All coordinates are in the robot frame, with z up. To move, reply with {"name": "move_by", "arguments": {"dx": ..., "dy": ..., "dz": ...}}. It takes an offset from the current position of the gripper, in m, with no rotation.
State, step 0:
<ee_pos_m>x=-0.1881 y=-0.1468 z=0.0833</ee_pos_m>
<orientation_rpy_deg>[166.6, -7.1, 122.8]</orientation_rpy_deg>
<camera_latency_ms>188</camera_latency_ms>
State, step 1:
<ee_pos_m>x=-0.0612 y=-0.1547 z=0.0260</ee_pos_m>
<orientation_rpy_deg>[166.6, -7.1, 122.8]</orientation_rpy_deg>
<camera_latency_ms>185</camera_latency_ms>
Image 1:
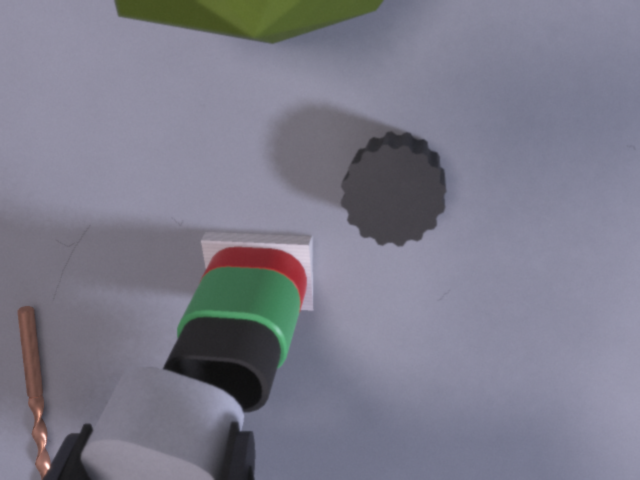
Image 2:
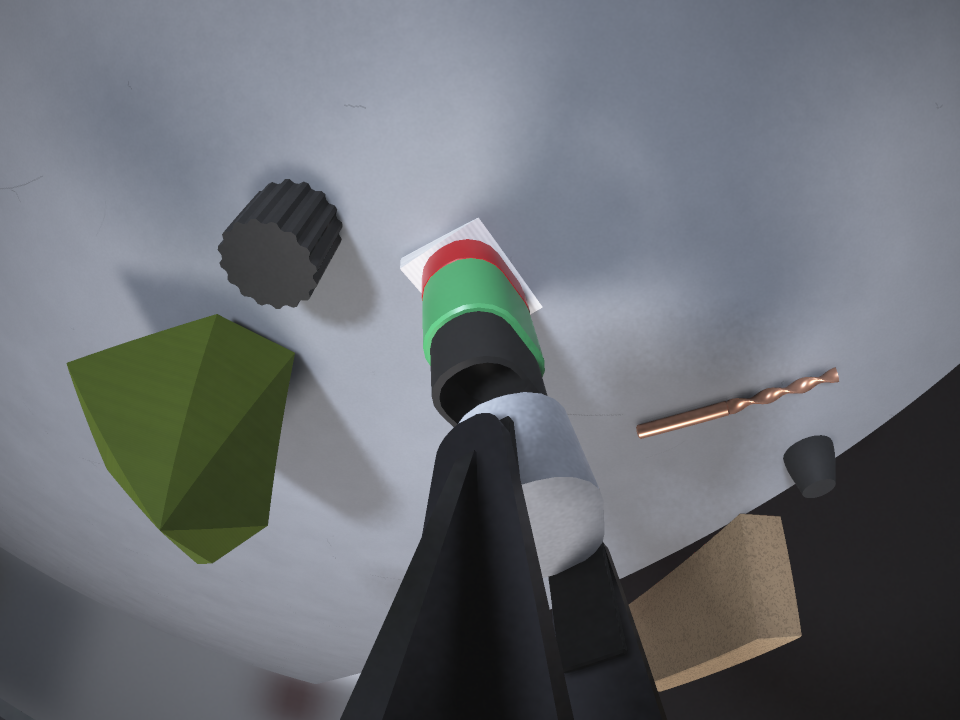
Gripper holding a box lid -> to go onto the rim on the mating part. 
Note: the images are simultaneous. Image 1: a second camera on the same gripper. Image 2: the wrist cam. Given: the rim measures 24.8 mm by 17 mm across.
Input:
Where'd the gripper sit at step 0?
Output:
x=-0.1881 y=-0.1468 z=0.0833
